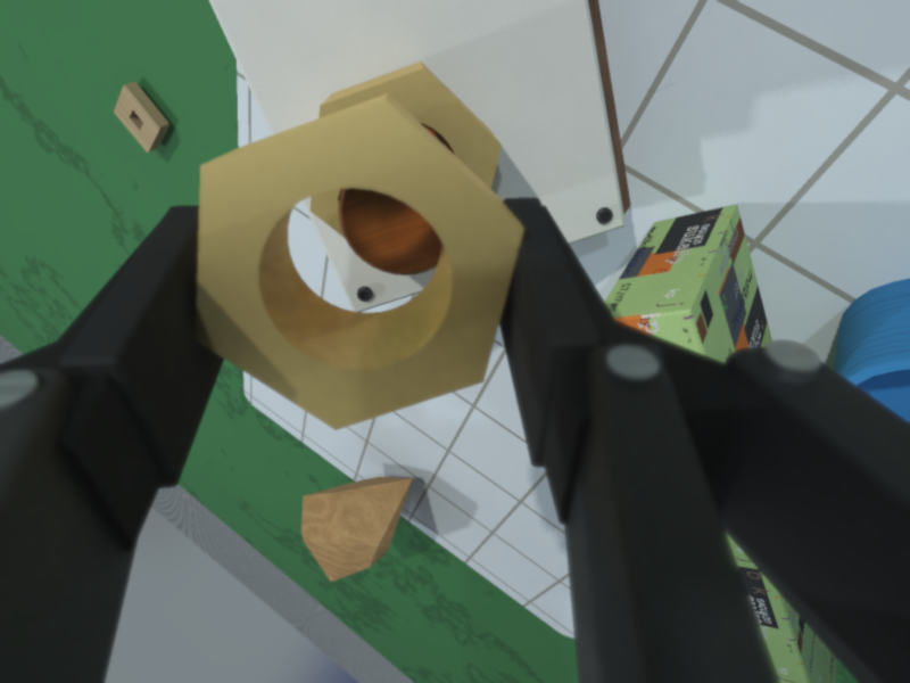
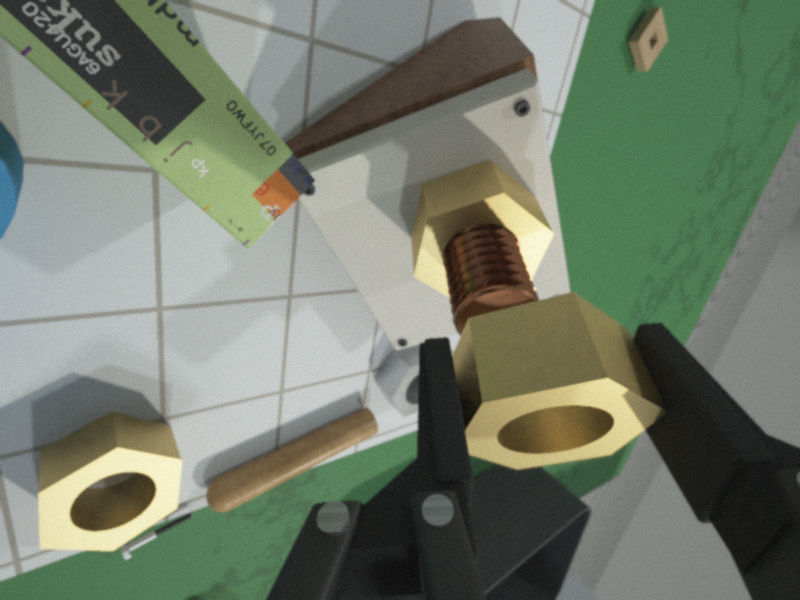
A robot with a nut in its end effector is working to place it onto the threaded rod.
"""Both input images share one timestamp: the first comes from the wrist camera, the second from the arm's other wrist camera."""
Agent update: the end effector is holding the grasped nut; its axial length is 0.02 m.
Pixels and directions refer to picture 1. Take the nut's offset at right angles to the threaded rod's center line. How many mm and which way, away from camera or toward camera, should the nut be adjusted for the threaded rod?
1.4 mm toward the camera.

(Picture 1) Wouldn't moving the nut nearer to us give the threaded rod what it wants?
Yes

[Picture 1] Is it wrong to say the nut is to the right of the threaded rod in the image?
Yes

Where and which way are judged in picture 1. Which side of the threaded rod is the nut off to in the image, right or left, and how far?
Left, 5.9 mm

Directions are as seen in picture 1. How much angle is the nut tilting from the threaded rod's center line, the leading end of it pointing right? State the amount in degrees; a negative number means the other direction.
0

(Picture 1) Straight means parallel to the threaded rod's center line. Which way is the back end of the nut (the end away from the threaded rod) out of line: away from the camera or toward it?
Toward it
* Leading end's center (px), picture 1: (365, 242)
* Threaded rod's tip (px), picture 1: (404, 216)
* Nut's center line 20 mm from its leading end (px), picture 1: (357, 284)
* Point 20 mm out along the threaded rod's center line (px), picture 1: (403, 258)
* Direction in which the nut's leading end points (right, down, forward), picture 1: [-0.09, -0.43, 0.90]
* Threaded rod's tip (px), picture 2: (498, 320)
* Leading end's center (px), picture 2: (532, 351)
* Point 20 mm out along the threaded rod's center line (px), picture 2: (515, 384)
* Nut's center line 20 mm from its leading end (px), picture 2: (553, 430)
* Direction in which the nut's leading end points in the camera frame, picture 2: [-0.03, -0.75, 0.67]
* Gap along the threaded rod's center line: 11.2 mm
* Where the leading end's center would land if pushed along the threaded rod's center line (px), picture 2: (521, 317)
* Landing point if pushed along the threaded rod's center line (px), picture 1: (369, 220)
